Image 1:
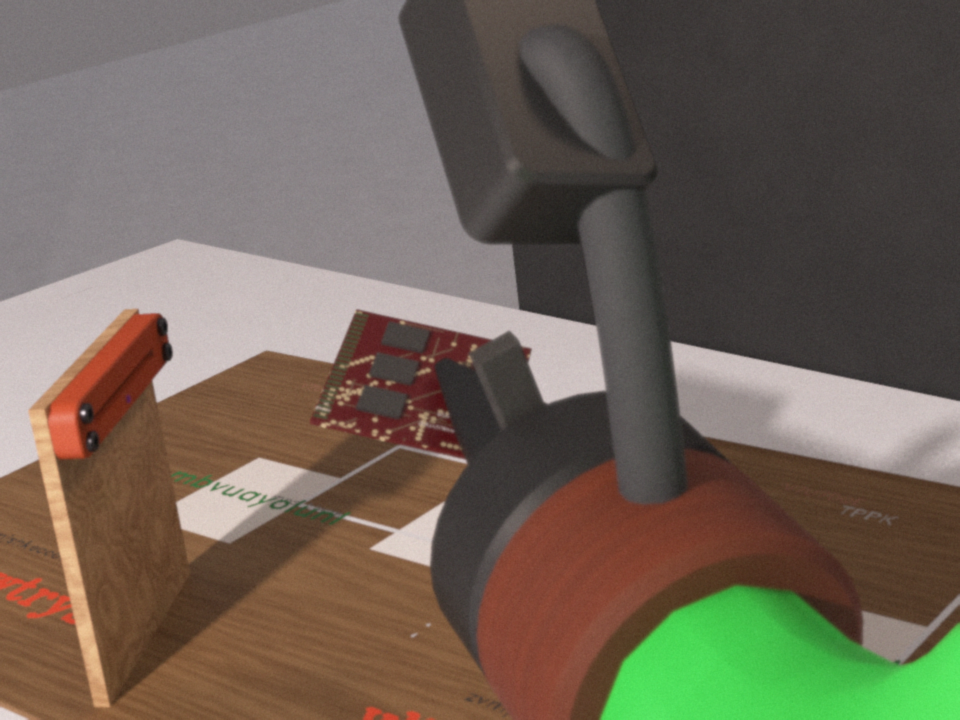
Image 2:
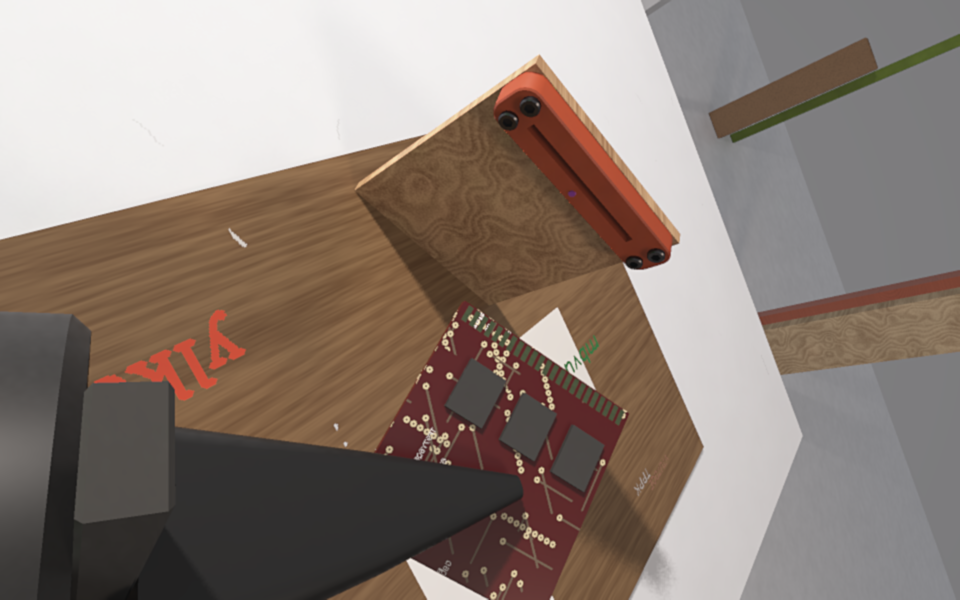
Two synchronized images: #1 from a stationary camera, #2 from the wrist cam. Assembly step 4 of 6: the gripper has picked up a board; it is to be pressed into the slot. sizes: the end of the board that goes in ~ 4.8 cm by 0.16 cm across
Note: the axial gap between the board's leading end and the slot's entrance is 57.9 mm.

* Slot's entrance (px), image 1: (124,384)
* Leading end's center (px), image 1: (333,364)
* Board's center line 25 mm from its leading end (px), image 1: (426,385)
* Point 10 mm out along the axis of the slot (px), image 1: (160,382)
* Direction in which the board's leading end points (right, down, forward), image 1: [-0.97, -0.22, 0.07]
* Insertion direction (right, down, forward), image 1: [-0.98, 0.06, 0.17]
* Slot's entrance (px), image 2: (583,187)
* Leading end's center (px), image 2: (549,359)
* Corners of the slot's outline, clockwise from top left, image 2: (526,128), (533,124), (632,239), (625,242)
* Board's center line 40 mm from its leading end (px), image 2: (464,529)
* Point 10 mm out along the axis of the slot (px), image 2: (577,212)
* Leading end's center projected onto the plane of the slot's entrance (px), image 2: (591,186)
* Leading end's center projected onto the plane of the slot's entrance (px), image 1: (124,376)

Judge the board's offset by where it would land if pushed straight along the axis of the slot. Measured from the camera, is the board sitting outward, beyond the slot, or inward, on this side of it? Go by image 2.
Inward

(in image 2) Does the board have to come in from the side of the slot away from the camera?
No

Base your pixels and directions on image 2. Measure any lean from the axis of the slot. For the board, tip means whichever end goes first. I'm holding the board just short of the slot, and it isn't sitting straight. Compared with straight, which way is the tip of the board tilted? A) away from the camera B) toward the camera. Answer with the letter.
B

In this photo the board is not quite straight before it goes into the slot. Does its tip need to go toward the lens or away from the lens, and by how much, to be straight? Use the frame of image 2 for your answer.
Away from the lens, 12°

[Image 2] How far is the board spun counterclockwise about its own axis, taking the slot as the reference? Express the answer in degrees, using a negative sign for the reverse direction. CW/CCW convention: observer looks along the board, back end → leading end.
16

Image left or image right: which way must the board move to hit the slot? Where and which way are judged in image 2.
Image left

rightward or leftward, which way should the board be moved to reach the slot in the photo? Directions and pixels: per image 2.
leftward
